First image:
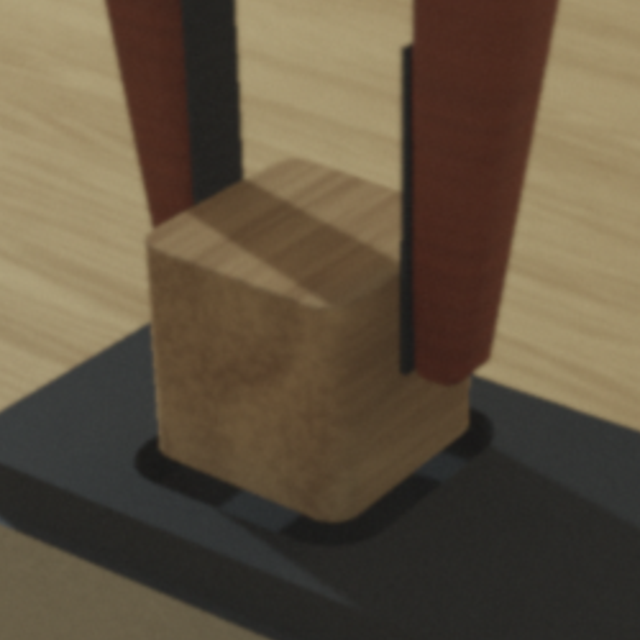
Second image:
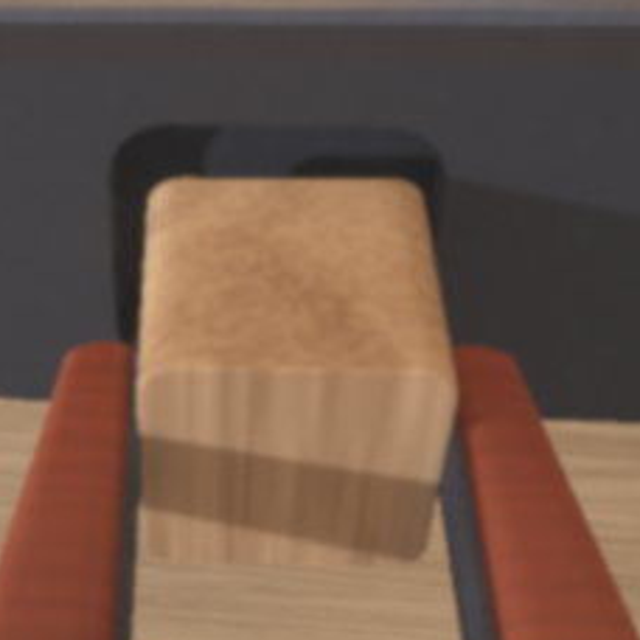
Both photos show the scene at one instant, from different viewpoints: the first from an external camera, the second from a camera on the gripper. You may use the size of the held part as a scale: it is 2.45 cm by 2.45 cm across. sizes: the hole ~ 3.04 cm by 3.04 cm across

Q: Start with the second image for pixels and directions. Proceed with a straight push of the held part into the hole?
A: Yes. It's lined up and straight, so guide it straight in.

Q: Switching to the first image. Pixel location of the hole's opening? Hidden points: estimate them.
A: (317, 444)

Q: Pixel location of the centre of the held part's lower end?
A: (316, 435)

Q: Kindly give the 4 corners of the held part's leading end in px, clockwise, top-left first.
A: (147, 449), (296, 352), (479, 421), (339, 530)

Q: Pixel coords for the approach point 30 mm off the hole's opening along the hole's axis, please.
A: (303, 183)

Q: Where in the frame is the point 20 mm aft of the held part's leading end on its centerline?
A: (312, 265)

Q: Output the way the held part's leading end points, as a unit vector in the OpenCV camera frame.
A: [-0.05, 0.83, 0.56]

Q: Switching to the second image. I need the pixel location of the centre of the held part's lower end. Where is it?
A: (279, 281)

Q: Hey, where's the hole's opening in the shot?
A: (270, 258)

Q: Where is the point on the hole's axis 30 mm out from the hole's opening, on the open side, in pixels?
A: (270, 503)

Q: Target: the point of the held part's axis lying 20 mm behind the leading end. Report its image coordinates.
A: (287, 438)

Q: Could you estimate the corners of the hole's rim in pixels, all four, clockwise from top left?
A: (105, 123), (456, 128), (414, 376), (117, 366)

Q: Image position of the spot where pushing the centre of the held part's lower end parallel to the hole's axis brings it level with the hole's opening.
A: (279, 268)

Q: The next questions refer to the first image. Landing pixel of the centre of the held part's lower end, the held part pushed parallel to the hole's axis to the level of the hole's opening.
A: (317, 451)
